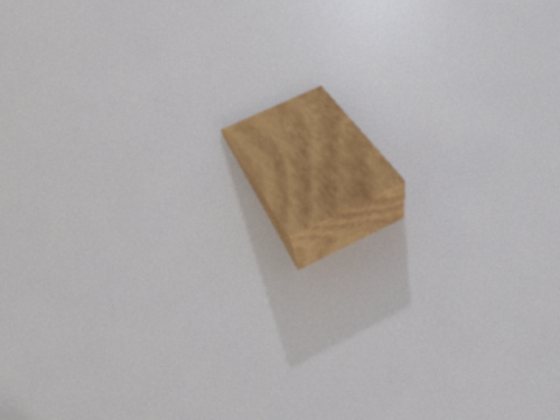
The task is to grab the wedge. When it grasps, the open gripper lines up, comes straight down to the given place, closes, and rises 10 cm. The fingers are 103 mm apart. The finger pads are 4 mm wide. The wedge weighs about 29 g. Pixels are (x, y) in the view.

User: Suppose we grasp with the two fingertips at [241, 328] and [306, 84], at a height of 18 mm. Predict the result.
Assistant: It slips out of the fingers as they lift.
